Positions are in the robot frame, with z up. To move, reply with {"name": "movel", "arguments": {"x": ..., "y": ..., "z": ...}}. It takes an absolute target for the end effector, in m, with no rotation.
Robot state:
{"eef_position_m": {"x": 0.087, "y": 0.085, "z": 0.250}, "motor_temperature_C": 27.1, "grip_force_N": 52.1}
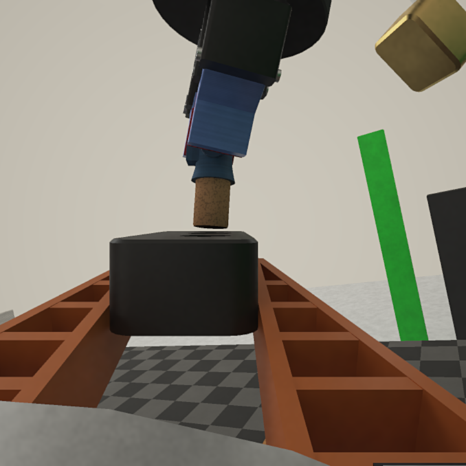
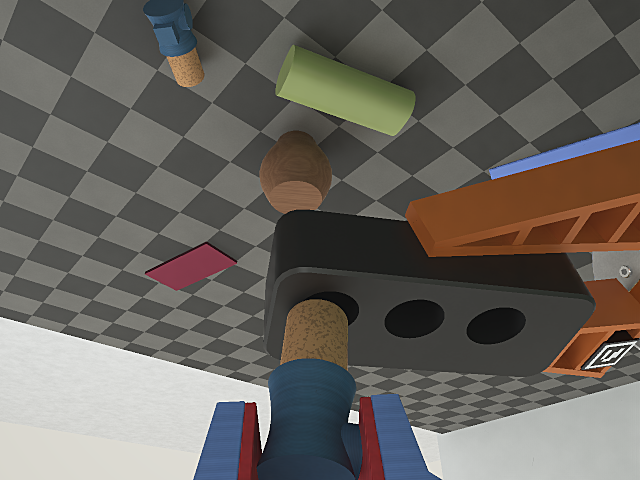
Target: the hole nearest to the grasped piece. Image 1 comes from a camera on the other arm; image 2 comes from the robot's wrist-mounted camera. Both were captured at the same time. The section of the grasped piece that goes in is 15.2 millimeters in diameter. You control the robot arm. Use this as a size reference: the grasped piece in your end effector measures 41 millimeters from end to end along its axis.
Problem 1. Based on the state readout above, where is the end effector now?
{"x": 0.087, "y": 0.085, "z": 0.250}
